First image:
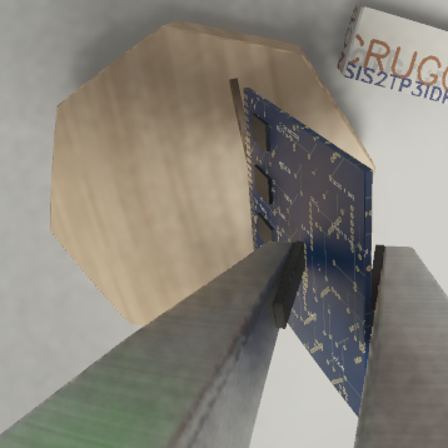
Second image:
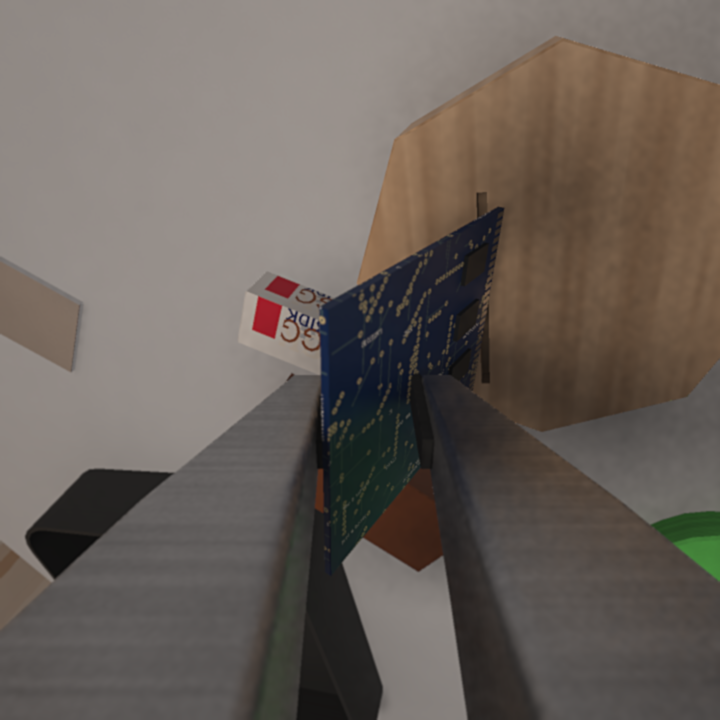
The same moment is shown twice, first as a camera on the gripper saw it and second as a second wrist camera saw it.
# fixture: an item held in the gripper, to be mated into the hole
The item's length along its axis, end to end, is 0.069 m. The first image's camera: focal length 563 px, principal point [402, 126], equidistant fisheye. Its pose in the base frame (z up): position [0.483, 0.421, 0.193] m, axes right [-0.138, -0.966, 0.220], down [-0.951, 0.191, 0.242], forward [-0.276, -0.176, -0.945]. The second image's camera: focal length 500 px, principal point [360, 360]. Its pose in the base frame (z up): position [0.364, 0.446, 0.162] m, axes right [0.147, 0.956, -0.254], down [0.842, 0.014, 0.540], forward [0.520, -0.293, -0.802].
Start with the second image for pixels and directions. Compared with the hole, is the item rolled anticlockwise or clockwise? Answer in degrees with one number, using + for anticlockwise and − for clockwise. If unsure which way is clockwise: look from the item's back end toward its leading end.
-9

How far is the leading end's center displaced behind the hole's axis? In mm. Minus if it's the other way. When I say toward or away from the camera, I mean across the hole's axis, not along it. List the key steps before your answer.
The second image: leading end at [482, 318], hole at [483, 298]
The first image: leading end at [251, 189], hole at [253, 174]
Let g be the gap along the axis, d the offset away from the second image's camera, and s the offset to the right in the second image
s ≈ 0.4 mm
In the second image it looks 5.4 mm out along the axis: 0.44 g + 0.9 d = 5.4
In the first image it looks 4.3 mm out along the axis: 0.32 g - 0.93 d + 0.17 s = 4.3
Solving: g = 12.7 mm, d = -0.2 mm
Final answer: -0.2

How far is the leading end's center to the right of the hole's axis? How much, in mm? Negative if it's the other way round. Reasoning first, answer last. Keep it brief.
Leading end at [482, 318], hole at [483, 298]
Gap along the axis ≈ 12.5 mm
Pushed straight in, it lands at [485, 297]
Its miss has a component of 1.3 px to the right
Scale that way ≈ 3.55 px/mm
Offset = 1.3 / 3.55 = 0.4 mm
Final answer: 0.4

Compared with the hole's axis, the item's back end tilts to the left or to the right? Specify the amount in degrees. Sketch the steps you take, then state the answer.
Leading end at [482, 318]
50 mm back along its center line: [384, 410]
If it were straight, that would be at [467, 443]
The difference has a component of 86.8 px to the left
At about 5.22 px/mm, that's 86.8 / 5.22 = 16.6 mm
Its back end leans asin(16.6 / 50) = 19° that way, so its leading end points to the right
Final answer: 19° left

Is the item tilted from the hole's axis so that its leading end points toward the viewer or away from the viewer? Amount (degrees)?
3° away

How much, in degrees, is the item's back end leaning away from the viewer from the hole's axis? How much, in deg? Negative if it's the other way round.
-3

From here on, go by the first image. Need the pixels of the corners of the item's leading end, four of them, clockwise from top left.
[243, 91], [249, 90], [260, 274], [255, 275]

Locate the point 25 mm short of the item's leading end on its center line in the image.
[282, 224]

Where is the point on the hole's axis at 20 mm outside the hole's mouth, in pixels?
[251, 197]

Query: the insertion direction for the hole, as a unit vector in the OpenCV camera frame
[-0.22, -0.24, 0.94]

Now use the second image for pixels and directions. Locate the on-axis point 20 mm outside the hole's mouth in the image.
[479, 332]

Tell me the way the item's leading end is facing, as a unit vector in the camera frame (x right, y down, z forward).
[0.56, -0.42, 0.71]

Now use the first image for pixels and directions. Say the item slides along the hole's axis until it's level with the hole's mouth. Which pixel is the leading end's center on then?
[252, 174]

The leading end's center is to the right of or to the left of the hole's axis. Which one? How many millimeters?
0.3 mm left
